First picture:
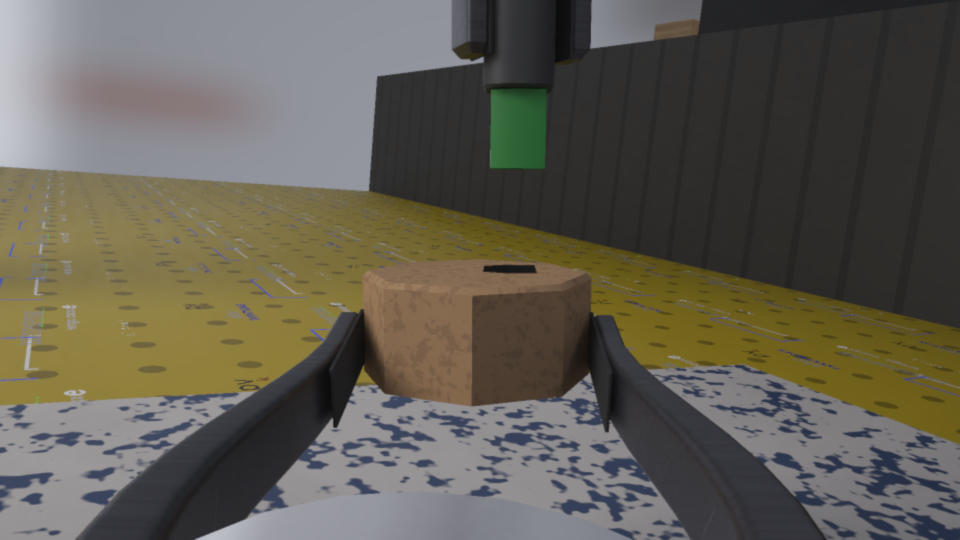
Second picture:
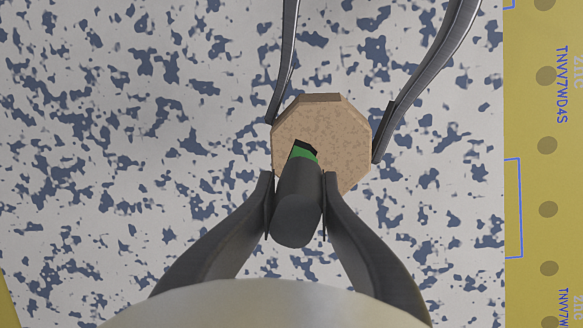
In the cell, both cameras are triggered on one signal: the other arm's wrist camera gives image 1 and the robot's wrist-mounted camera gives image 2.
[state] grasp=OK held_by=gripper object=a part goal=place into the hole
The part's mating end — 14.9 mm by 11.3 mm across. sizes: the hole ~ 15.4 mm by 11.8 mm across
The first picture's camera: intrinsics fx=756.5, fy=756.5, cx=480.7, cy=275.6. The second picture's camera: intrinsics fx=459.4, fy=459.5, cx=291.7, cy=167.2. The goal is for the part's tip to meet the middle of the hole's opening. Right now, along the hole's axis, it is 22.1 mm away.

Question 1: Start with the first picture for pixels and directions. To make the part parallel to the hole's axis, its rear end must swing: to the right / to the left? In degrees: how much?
0 degrees

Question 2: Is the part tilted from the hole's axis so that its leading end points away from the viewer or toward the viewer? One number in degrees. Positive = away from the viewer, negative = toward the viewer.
0

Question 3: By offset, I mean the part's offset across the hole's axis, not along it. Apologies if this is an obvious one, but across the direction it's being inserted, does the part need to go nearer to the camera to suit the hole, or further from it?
further

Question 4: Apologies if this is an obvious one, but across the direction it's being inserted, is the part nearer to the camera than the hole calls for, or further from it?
nearer

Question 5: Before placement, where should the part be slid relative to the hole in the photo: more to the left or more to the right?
It should be slid more to the left.

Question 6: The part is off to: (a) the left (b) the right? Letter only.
b

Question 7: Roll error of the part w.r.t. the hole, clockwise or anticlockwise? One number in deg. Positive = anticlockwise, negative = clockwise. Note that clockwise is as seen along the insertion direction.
0
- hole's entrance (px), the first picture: [509, 268]
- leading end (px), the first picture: [516, 169]
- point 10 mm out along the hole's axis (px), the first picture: [510, 224]
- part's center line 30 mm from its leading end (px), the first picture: [519, 25]
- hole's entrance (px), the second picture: [301, 158]
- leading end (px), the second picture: [300, 165]
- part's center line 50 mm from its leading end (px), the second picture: [295, 220]
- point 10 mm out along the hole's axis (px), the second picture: [300, 165]
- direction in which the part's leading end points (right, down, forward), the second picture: [0.05, -0.34, 0.94]
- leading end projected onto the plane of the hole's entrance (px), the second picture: [302, 149]
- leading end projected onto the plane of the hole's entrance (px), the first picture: [515, 271]
